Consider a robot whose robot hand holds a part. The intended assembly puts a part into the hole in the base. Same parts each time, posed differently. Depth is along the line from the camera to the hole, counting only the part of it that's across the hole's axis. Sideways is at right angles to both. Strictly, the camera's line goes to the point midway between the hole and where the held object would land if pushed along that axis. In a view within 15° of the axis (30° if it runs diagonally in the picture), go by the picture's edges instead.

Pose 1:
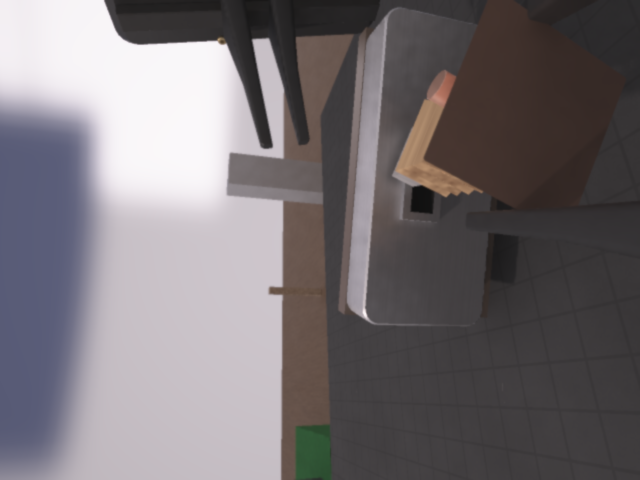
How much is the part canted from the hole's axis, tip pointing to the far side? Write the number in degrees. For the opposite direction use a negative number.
0

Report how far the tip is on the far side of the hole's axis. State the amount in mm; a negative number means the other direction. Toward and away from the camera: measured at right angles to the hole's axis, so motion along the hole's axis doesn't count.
-2.9

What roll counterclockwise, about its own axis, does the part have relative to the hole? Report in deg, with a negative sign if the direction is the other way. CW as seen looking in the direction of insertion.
-19

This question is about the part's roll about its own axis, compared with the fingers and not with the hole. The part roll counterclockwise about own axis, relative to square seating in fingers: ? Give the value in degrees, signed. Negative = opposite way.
-19

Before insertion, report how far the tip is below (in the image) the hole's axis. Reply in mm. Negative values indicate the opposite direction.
-11.8
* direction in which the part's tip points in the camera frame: [-0.25, -0.04, 0.97]
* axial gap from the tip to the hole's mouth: 0.8 mm

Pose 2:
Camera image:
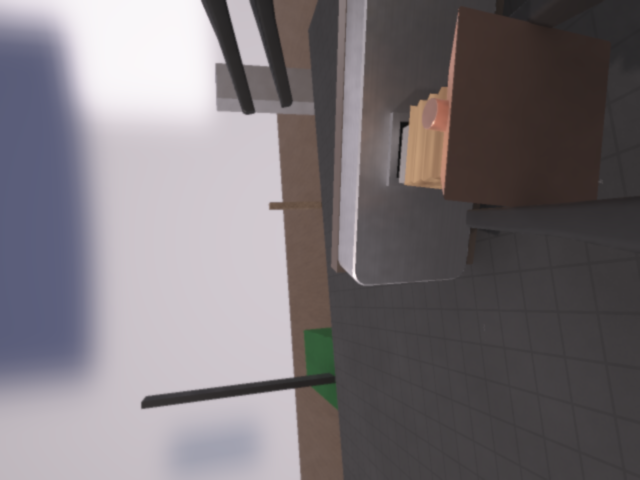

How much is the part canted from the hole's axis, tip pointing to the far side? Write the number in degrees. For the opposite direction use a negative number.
1

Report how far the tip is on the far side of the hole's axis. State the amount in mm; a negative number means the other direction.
-0.1

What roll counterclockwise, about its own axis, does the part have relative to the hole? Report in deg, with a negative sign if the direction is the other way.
-6

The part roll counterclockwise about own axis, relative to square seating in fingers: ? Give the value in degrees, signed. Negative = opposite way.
0

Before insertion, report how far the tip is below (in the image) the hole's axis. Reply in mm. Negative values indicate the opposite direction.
2.5
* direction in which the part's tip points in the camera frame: [-0.25, -0.04, 0.97]
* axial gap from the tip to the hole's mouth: 2.2 mm

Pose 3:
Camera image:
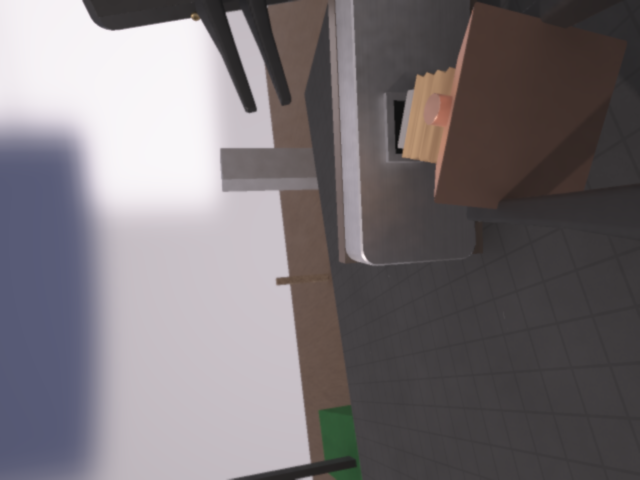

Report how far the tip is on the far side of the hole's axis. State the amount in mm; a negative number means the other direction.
-1.7

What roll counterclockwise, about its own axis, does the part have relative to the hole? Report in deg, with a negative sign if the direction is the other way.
-7

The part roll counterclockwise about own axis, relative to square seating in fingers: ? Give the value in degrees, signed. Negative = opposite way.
0
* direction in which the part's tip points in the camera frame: [-0.25, -0.27, 0.93]
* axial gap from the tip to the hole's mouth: 10.0 mm

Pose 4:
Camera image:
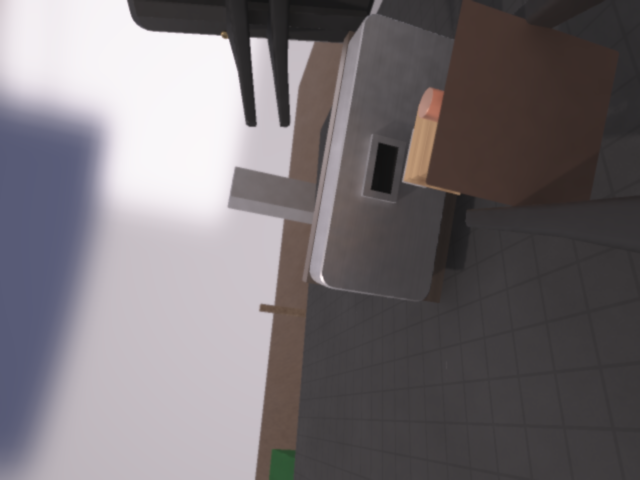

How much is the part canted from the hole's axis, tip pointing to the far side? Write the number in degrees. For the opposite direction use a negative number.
4

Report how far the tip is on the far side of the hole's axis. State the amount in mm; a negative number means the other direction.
3.3

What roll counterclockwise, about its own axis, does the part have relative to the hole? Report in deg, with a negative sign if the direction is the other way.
-1

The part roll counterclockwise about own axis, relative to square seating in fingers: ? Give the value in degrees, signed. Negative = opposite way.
-8

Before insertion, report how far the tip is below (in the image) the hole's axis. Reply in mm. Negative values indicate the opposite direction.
1.5
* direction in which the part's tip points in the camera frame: [-0.18, -0.03, 0.98]
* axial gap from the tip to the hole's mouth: 23.2 mm

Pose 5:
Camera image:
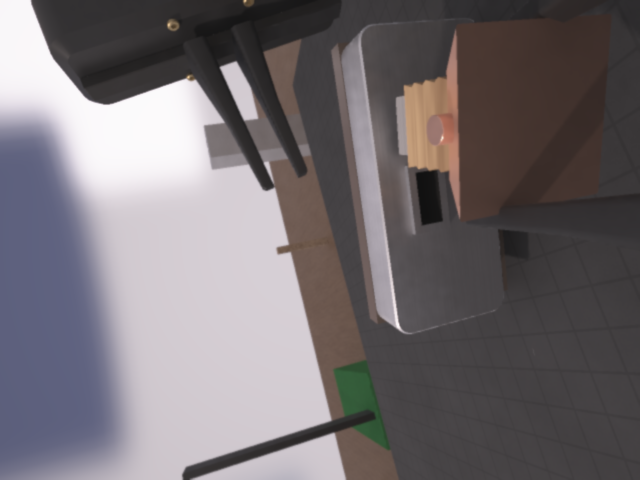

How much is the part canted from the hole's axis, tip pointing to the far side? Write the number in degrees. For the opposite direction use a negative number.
-1

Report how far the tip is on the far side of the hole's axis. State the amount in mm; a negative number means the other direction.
-7.5

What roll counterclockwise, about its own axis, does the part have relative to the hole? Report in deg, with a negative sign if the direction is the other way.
0

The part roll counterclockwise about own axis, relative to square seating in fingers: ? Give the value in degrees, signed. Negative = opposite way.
15

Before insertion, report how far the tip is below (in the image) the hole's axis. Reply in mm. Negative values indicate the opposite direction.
-28.6
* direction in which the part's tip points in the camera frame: [-0.30, -0.24, 0.92]
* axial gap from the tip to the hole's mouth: 2.7 mm

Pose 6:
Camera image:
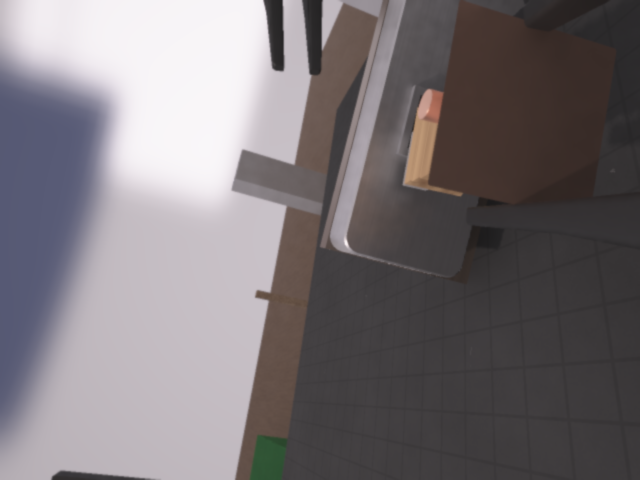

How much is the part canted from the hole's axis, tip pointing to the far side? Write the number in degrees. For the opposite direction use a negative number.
3

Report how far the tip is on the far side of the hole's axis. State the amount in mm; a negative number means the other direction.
-9.4

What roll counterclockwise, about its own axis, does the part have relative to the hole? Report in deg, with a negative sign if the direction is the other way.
4

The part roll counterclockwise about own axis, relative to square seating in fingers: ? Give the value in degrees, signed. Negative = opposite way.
-6

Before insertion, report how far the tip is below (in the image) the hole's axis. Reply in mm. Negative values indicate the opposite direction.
12.0
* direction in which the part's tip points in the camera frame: [-0.18, 0.00, 0.98]
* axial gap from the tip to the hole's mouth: 2.2 mm
